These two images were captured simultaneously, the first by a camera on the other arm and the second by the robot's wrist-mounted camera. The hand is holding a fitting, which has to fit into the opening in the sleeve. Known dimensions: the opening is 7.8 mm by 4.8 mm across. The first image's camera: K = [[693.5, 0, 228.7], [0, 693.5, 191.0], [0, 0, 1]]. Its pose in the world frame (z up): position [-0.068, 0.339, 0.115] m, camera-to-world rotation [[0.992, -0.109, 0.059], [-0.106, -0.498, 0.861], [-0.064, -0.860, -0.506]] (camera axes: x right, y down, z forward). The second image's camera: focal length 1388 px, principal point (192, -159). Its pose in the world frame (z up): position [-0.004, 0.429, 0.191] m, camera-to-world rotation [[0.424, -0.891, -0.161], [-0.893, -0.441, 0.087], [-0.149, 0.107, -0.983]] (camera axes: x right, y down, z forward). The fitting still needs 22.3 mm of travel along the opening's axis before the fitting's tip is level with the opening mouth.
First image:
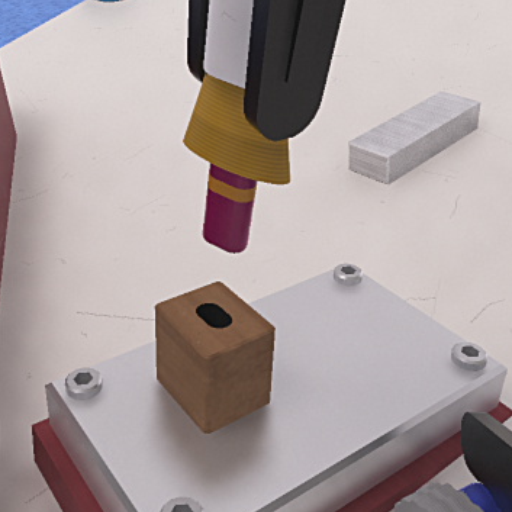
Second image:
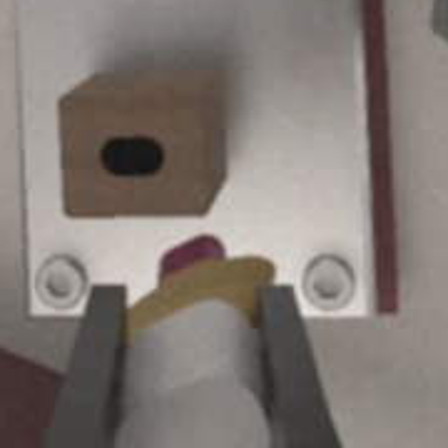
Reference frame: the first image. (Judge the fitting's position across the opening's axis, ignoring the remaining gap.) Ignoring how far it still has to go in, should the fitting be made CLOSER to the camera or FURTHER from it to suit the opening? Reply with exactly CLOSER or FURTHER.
FURTHER

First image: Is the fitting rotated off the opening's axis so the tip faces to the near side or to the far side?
far side

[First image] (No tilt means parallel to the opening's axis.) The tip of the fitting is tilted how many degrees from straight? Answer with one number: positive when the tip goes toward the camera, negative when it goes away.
-8°

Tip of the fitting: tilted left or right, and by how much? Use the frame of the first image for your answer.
Left by 5°

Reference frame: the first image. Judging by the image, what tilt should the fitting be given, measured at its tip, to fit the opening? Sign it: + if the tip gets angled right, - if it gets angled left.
5°

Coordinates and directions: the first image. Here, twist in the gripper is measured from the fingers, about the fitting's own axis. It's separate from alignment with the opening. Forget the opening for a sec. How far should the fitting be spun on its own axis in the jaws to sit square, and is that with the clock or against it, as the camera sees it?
26 degrees with the clock

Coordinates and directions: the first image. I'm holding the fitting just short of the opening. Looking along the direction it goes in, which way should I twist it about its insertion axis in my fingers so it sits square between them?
Clockwise

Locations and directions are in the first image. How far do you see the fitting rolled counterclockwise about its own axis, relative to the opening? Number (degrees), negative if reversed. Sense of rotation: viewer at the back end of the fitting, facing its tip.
23

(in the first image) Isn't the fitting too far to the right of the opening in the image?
Yes

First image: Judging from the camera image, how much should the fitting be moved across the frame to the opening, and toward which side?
1.4 mm toward the left
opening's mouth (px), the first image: (213, 315)
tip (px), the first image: (224, 240)
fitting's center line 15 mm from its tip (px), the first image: (236, 153)
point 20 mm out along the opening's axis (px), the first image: (216, 215)
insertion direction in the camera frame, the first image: [-0.03, 0.89, 0.45]
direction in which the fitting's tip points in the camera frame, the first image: [-0.11, 0.82, 0.56]
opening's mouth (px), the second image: (132, 156)
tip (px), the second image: (192, 259)
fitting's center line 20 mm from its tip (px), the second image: (192, 328)
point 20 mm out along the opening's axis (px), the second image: (94, 198)
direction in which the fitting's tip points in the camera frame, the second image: [0.00, 0.00, 1.00]
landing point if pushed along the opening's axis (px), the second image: (221, 203)
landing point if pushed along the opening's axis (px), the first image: (221, 359)

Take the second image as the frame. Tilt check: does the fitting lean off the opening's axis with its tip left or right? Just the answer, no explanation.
left
